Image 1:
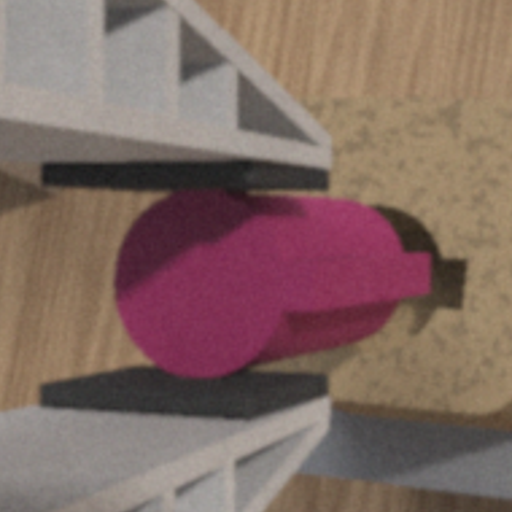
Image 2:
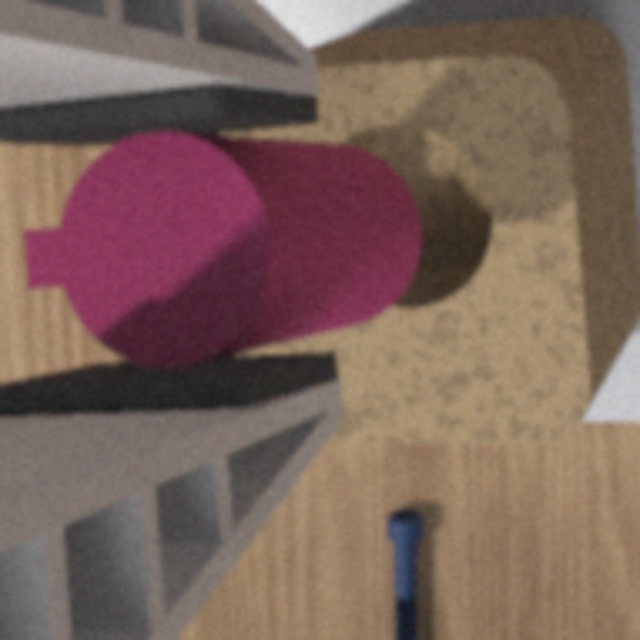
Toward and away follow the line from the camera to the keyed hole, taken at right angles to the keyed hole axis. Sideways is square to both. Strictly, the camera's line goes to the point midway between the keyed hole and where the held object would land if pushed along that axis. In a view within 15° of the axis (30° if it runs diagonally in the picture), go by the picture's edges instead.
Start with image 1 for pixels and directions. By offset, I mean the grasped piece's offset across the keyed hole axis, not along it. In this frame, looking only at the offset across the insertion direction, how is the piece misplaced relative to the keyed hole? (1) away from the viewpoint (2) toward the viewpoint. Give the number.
2
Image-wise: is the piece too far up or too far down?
Too far down
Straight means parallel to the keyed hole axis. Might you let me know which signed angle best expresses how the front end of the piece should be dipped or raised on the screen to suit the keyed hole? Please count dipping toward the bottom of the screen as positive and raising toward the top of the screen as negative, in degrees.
+11°
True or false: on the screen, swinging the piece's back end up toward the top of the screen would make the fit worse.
False
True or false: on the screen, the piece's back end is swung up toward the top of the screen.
False
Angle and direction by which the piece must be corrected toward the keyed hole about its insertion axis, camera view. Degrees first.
2° clockwise
